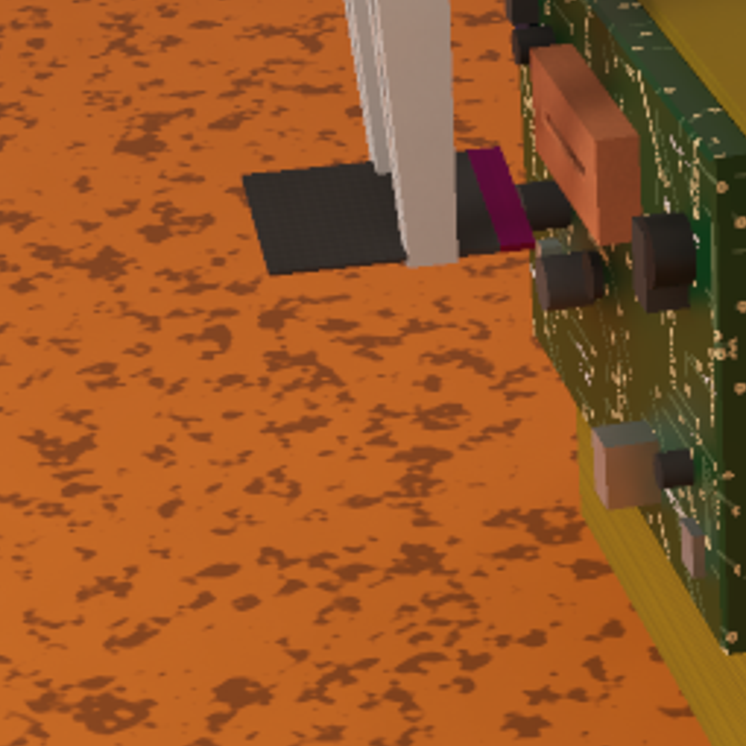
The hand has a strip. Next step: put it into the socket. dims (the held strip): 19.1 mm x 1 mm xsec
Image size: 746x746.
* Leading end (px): (517, 197)
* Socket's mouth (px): (563, 145)
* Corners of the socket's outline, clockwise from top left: (543, 109), (584, 170), (585, 182), (543, 121)
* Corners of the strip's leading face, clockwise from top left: (500, 146), (535, 241), (535, 249), (500, 153)
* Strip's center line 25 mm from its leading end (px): (298, 220)
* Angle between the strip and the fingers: 90°
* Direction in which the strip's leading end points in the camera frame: [0.97, -0.15, 0.21]

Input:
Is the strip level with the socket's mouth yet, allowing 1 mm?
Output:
No
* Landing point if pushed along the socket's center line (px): (570, 190)

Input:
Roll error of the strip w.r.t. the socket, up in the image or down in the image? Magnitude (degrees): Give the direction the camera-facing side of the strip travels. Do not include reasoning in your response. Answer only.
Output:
Down, 13°

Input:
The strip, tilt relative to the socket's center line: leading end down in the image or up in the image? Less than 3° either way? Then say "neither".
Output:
neither

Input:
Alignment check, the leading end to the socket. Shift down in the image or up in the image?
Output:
Up

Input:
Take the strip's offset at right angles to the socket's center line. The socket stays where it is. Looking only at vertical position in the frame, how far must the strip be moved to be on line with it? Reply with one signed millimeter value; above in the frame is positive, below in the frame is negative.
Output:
+5.0 mm

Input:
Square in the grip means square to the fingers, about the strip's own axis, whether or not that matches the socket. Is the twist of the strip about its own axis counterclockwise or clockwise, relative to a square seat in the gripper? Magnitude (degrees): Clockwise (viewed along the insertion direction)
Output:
Clockwise, 27°
